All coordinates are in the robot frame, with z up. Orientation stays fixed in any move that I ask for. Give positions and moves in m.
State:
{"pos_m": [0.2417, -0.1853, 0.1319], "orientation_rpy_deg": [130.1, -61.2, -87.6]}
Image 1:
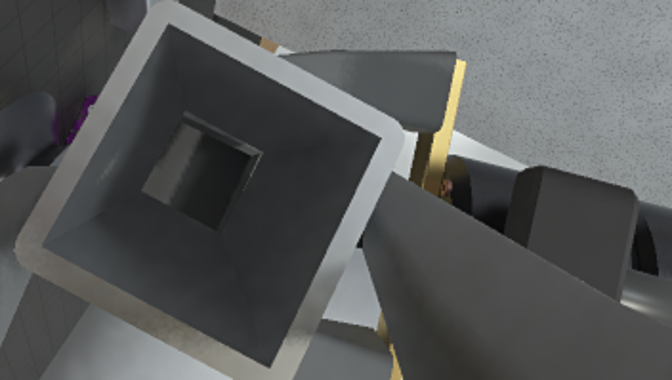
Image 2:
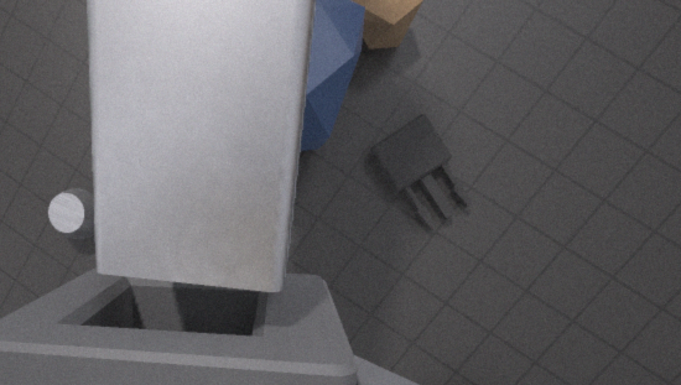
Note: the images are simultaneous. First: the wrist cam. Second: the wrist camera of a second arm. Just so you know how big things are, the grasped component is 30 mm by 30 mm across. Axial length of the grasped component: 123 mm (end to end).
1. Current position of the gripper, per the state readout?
[0.2417, -0.1853, 0.1319]

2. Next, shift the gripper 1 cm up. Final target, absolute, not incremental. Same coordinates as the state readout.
[0.2417, -0.1853, 0.1419]
